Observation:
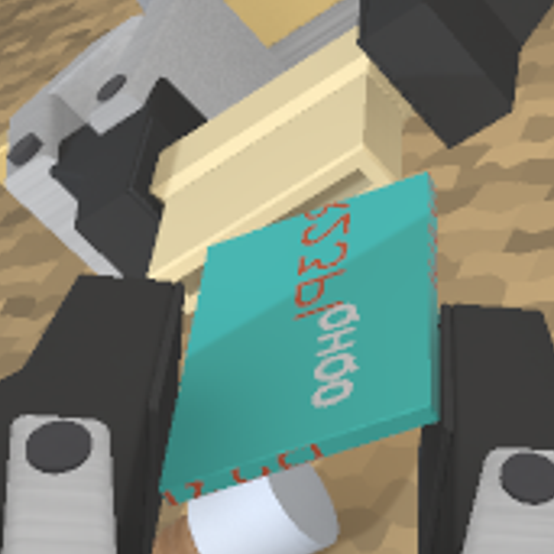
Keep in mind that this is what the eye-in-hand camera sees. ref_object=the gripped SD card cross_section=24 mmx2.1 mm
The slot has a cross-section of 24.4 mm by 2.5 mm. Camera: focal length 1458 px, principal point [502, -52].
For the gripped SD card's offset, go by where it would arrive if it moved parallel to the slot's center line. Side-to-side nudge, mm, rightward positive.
-4.7 mm
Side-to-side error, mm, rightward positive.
4.7 mm
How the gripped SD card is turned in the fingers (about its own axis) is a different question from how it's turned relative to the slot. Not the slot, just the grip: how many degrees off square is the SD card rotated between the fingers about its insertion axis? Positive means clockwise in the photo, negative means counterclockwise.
-29°
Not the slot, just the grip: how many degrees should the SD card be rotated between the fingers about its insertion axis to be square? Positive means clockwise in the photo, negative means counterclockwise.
29°
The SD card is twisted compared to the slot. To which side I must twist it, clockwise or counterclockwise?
Counterclockwise
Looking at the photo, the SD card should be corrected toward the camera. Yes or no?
No
